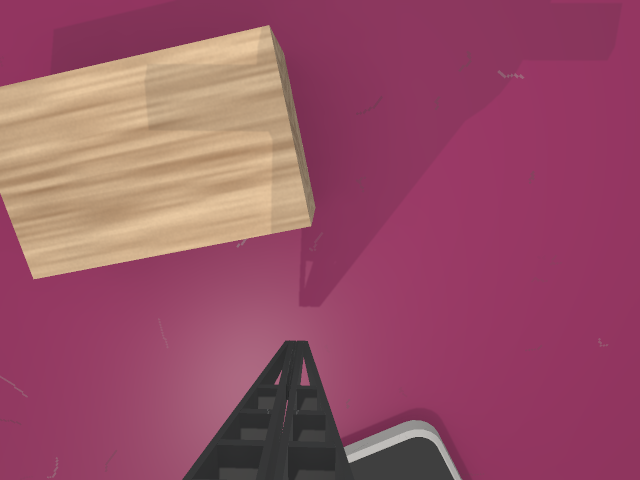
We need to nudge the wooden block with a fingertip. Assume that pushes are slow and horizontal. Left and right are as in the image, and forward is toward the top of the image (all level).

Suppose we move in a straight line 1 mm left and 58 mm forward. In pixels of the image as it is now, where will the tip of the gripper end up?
[289, 168]

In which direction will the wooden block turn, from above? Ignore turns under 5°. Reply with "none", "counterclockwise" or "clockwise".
counterclockwise
